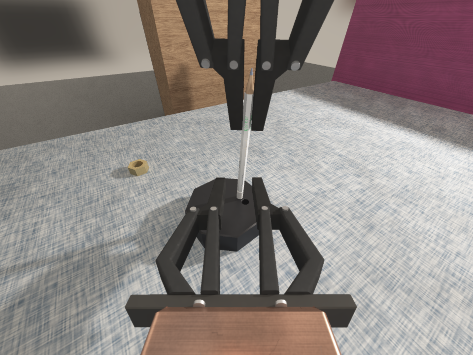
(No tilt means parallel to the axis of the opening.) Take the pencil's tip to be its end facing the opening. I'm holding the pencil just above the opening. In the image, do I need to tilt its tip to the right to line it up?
Yes
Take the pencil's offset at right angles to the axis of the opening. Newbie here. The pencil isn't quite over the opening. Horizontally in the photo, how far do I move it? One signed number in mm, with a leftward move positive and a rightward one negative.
-7.0 mm
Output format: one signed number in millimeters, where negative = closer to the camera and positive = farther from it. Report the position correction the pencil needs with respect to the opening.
-6.3
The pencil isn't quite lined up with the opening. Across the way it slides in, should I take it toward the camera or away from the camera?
toward
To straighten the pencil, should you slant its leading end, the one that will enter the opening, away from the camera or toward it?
toward
